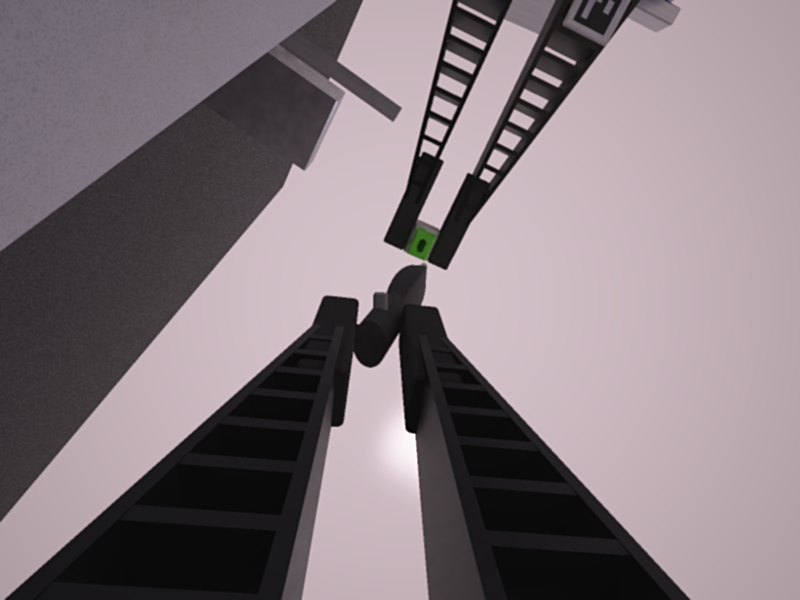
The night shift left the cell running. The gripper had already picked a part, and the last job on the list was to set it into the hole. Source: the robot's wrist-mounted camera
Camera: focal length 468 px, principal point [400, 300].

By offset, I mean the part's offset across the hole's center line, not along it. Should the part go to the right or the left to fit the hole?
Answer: It should go to the left.
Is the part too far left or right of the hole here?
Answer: right
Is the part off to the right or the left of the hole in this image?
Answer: The right
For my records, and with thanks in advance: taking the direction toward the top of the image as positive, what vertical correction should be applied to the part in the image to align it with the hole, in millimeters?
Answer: +7 mm
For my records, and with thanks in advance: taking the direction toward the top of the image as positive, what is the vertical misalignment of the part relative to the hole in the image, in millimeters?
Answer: -7 mm
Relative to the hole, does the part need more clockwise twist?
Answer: Yes.
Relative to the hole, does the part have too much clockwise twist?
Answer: No.
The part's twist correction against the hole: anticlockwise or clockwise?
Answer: The twist correction is clockwise.
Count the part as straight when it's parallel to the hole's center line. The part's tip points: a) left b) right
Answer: b
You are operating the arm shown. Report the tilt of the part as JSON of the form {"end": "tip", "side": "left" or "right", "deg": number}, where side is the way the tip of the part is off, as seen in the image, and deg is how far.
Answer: {"end": "tip", "side": "right", "deg": 9}
